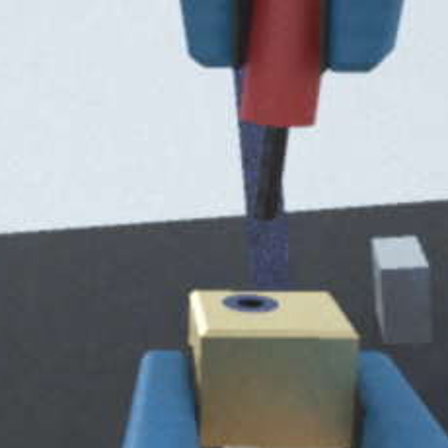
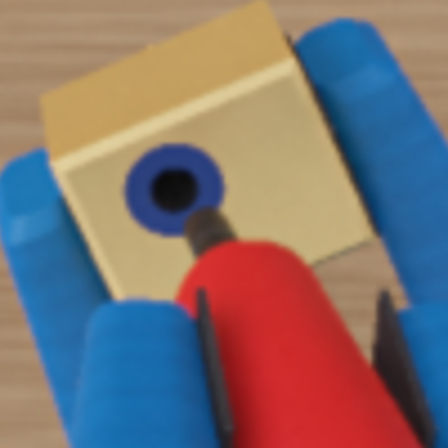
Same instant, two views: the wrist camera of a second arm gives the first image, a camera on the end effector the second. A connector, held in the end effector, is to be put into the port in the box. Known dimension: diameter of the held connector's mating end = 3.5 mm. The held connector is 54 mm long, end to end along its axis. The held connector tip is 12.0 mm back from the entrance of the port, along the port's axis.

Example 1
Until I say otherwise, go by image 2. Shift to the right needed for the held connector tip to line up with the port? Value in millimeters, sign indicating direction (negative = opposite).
-1.4
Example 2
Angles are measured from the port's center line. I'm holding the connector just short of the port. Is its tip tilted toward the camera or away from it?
Toward the camera.
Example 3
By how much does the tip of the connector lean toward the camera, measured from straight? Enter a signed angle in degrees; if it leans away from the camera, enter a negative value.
2°
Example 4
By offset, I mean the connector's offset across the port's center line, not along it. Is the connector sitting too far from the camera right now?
No
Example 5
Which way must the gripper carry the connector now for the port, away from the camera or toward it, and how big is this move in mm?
Away from the camera, 1.6 mm.
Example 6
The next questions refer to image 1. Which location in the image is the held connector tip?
(264,218)
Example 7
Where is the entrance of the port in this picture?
(250,303)
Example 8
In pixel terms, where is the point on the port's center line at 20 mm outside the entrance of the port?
(256,164)
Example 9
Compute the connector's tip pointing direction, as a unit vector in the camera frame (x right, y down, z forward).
[-0.07, 0.95, 0.30]
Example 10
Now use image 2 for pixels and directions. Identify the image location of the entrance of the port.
(174,190)
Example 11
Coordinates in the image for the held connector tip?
(205,226)
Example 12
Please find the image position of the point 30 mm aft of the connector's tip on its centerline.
(306,422)
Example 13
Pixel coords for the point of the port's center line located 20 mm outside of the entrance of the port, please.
(205,297)
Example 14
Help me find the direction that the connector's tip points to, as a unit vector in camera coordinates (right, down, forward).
[-0.06, -0.29, 0.95]
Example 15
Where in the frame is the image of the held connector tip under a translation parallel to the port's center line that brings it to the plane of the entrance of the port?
(186,166)
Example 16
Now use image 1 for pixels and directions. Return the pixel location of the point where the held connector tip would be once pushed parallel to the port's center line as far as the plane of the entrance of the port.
(260,300)
